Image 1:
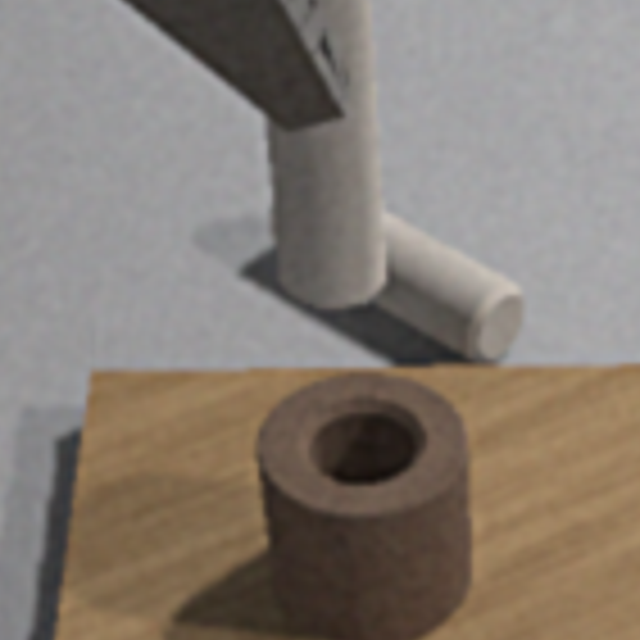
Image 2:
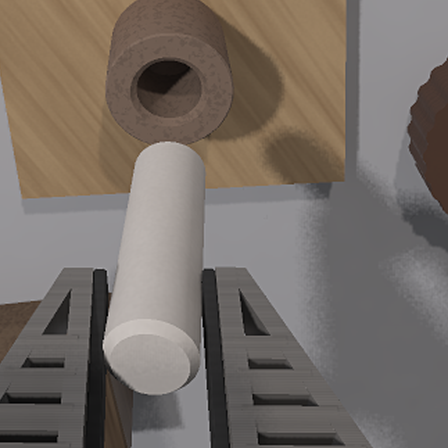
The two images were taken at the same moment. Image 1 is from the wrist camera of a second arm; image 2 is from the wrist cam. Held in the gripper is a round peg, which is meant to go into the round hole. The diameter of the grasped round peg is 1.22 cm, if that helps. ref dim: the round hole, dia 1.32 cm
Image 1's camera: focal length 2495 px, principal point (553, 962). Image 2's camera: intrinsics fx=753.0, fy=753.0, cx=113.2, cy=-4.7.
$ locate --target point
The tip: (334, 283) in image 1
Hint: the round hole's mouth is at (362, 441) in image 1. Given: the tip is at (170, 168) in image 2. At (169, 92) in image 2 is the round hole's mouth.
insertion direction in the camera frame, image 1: [0.00, 0.59, 0.81]
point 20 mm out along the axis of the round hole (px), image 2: (170, 147)
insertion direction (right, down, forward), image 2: [0.05, -0.36, 0.93]
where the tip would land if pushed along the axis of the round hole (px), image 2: (168, 100)
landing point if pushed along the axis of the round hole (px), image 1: (347, 439)
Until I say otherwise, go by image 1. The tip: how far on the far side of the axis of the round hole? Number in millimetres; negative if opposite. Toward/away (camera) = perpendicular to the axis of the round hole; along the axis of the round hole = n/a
0.5
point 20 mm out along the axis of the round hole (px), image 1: (351, 310)
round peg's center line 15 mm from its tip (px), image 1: (325, 167)
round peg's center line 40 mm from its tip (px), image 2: (150, 356)
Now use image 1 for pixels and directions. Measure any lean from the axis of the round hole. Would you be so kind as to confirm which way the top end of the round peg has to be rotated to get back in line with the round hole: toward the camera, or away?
Toward
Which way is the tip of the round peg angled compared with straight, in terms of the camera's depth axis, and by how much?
Toward the camera, 4°
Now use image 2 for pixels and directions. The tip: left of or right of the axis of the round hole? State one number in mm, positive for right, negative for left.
-0.2
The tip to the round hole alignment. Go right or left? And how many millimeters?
right, 0.2 mm
